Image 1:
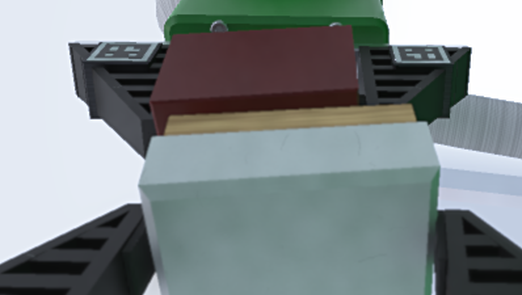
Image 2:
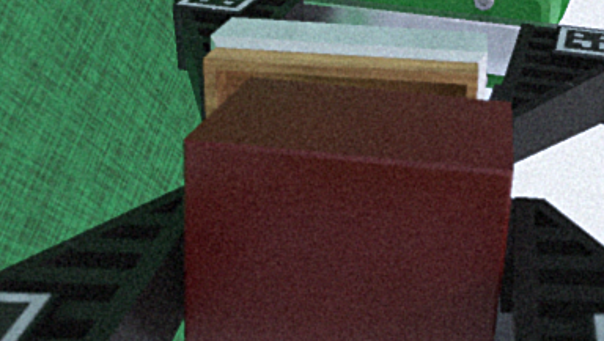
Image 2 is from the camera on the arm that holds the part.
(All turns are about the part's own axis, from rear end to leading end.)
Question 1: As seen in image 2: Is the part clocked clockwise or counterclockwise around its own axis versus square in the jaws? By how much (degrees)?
clockwise, 4°

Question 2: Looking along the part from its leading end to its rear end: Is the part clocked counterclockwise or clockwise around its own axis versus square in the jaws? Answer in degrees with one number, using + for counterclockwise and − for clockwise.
4

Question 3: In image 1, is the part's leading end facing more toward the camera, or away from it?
toward

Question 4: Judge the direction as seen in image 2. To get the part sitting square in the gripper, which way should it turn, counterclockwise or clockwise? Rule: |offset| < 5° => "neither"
neither
